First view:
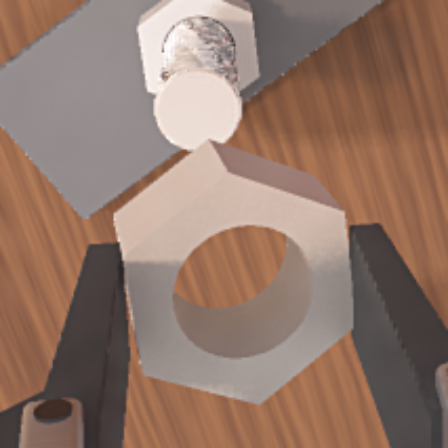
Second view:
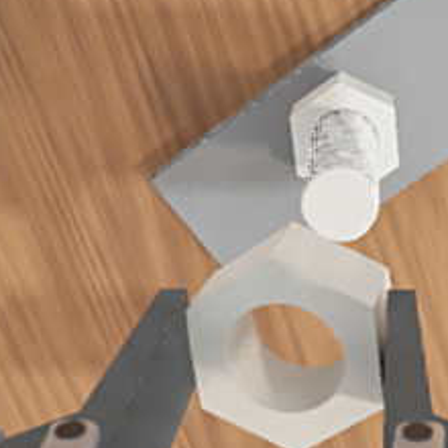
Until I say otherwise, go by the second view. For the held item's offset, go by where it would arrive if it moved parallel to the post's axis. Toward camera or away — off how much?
2.9 mm toward the camera.

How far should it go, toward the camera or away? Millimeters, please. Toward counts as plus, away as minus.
-2.9 mm

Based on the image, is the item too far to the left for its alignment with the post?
Yes

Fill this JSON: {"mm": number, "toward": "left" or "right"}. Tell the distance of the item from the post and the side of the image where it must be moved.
{"mm": 5.4, "toward": "right"}

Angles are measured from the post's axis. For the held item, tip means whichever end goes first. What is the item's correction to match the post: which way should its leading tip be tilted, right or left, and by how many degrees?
Left, 9 degrees
